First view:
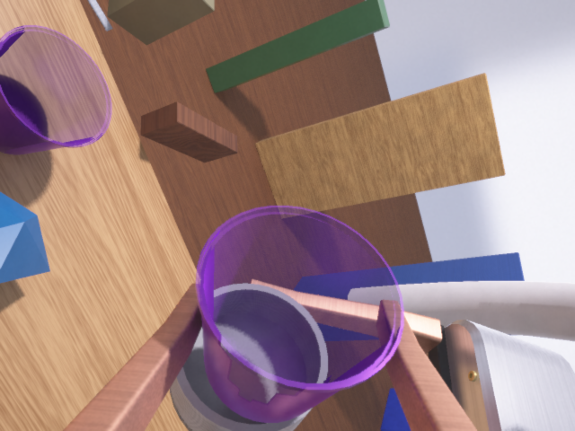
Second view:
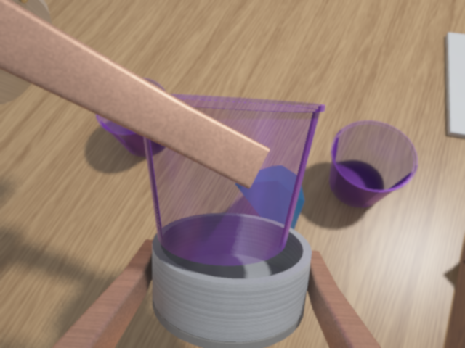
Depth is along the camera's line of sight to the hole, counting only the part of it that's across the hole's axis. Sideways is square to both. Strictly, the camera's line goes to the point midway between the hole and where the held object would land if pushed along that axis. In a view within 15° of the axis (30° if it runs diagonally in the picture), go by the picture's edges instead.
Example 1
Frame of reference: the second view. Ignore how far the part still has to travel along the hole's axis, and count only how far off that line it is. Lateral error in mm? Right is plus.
-4.3 mm

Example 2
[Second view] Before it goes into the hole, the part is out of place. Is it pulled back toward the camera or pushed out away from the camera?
Pulled back

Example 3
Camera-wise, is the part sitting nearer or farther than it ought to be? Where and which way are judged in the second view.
nearer
